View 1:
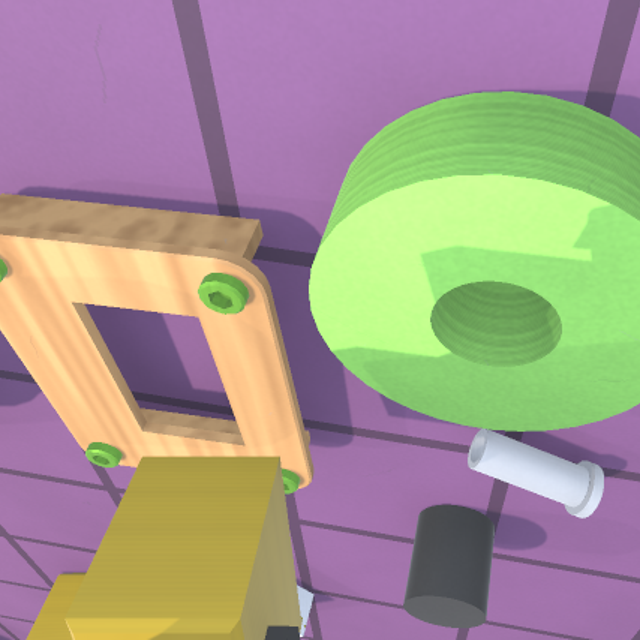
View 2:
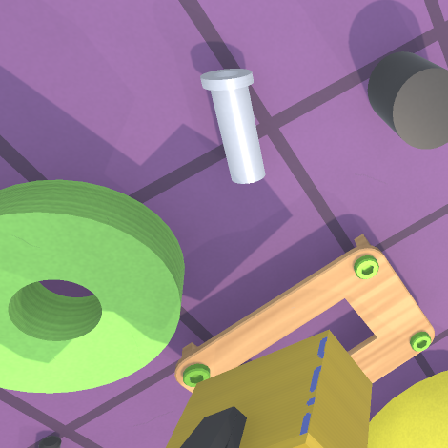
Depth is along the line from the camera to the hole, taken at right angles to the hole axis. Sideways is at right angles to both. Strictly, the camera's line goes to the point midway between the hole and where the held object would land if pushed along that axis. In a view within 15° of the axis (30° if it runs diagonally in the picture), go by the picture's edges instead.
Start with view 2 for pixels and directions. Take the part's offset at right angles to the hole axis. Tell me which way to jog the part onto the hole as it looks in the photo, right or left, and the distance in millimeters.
Right, 6.5 millimeters
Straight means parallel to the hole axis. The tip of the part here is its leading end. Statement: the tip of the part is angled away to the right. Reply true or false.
true
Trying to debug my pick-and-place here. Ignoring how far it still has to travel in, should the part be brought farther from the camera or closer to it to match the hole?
Farther
